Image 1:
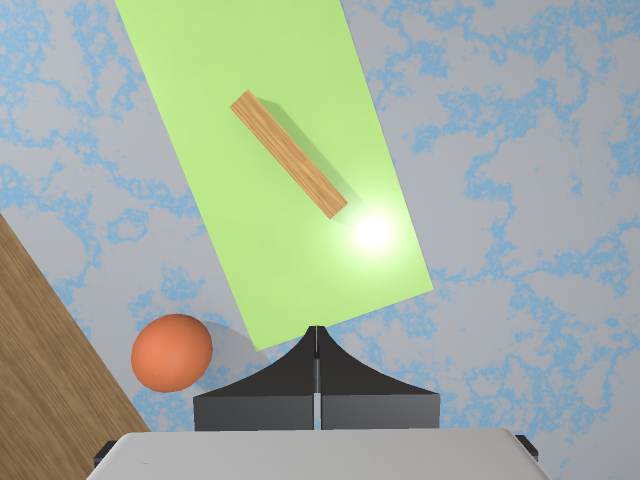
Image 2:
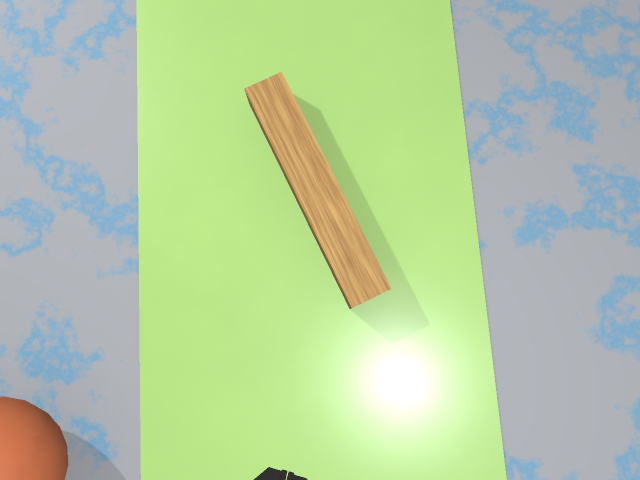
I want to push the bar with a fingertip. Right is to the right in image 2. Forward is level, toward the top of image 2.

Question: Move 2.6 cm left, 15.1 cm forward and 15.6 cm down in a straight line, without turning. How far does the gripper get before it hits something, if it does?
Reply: All the way
